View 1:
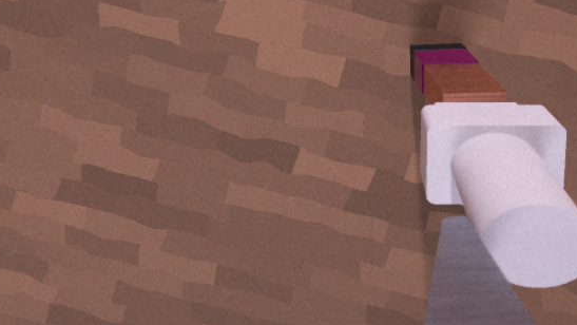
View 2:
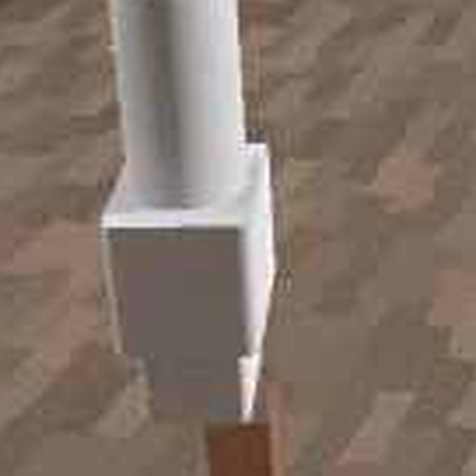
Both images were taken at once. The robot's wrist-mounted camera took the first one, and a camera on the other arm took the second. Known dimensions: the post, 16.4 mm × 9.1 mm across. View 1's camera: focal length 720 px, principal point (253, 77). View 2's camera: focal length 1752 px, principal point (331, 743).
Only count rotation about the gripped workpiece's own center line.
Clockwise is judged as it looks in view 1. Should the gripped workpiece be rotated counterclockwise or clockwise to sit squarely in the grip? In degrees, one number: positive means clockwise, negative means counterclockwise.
-3

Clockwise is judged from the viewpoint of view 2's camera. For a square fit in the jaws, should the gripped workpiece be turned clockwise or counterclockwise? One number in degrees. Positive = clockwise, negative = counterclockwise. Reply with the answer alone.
-3

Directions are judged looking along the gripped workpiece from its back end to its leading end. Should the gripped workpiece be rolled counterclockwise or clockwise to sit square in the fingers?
counterclockwise

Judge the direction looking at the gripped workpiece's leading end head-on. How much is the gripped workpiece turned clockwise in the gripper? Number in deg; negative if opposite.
-3
